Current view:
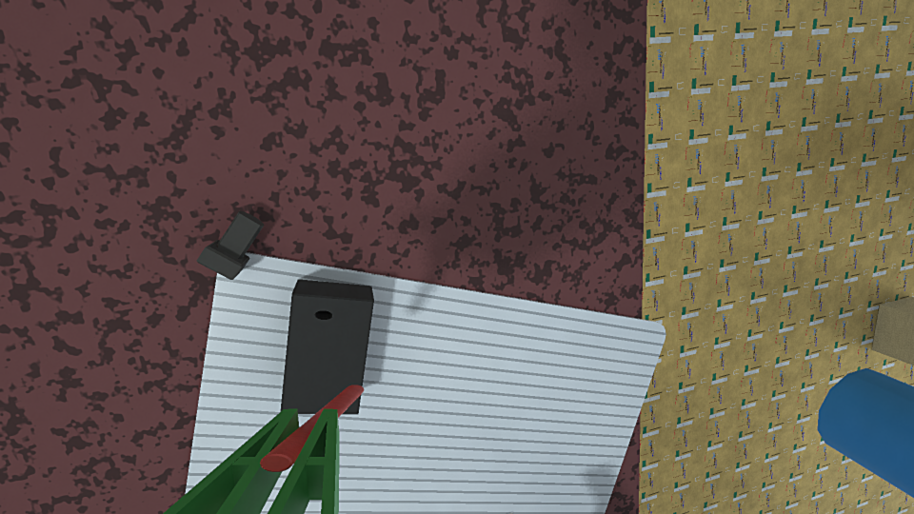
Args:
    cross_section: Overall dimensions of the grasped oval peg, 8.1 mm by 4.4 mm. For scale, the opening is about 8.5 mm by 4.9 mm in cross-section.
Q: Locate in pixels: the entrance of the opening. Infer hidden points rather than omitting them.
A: [323, 315]
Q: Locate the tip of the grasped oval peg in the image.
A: [355, 389]
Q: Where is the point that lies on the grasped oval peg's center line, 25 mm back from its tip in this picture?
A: [339, 404]
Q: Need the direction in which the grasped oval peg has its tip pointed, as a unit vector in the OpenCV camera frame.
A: [0.00, 0.09, 1.00]
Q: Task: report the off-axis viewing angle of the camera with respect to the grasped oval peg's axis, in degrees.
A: 18
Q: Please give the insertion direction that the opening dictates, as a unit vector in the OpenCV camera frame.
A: [-0.25, -0.23, 0.94]
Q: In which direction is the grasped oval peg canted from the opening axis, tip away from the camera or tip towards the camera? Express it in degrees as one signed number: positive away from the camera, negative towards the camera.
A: 18
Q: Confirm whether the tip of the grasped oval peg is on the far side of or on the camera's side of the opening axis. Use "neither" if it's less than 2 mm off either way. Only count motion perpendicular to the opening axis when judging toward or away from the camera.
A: Far side
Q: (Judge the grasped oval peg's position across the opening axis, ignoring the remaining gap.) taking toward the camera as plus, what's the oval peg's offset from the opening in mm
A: -21.5 mm
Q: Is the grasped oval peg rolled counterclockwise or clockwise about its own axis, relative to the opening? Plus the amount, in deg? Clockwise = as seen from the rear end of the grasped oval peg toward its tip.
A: 8° counterclockwise
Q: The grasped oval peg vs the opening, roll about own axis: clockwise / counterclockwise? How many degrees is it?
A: 8° counterclockwise
